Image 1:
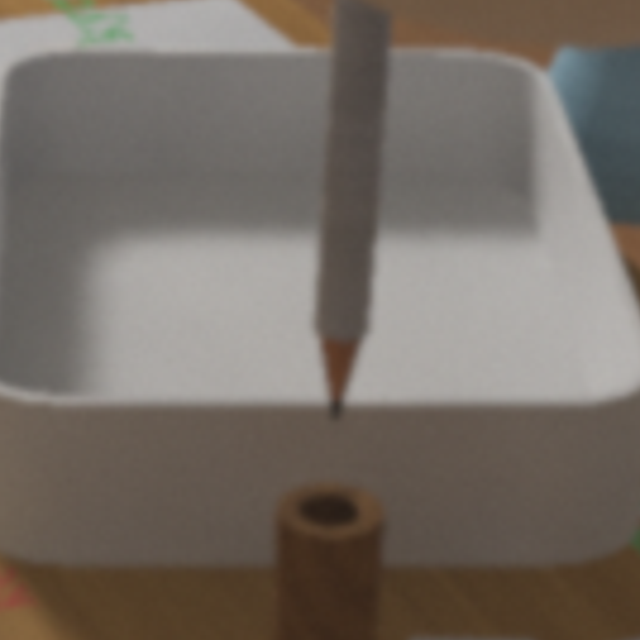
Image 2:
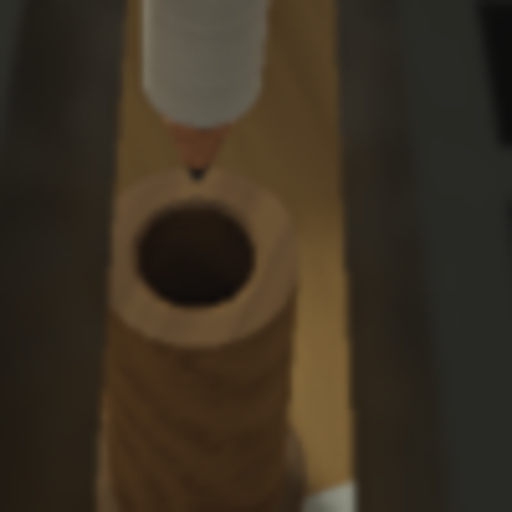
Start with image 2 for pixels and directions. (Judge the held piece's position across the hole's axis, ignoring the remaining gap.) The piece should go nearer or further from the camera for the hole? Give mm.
Further, 1.7 mm.
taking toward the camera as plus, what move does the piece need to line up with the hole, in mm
-1.7 mm
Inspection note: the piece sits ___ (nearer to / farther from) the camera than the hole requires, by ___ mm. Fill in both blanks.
Nearer to, 1.7 mm
